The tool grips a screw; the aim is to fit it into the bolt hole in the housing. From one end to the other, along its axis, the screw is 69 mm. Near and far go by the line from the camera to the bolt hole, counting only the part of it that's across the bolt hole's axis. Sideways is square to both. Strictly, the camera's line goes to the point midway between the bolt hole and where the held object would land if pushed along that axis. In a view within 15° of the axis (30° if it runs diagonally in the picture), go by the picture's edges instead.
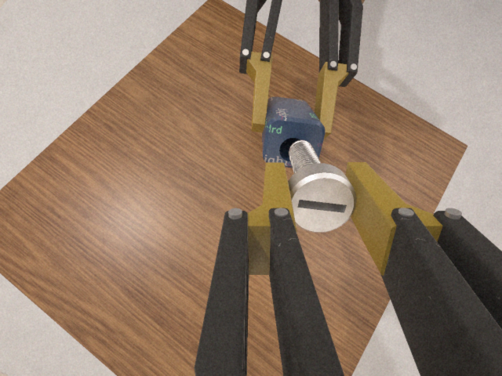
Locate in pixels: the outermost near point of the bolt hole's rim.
[288, 138]

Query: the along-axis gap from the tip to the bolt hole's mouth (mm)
7 mm

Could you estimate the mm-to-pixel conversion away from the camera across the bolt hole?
1.4

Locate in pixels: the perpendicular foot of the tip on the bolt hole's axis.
[293, 154]

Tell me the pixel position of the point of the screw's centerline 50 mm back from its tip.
[314, 186]

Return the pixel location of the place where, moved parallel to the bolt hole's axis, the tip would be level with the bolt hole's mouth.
[299, 147]

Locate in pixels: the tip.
[300, 151]

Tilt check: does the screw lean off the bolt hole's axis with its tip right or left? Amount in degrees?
0°

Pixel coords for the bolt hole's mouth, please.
[292, 150]

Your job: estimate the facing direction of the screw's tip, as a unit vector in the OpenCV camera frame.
[0.02, -0.45, 0.89]
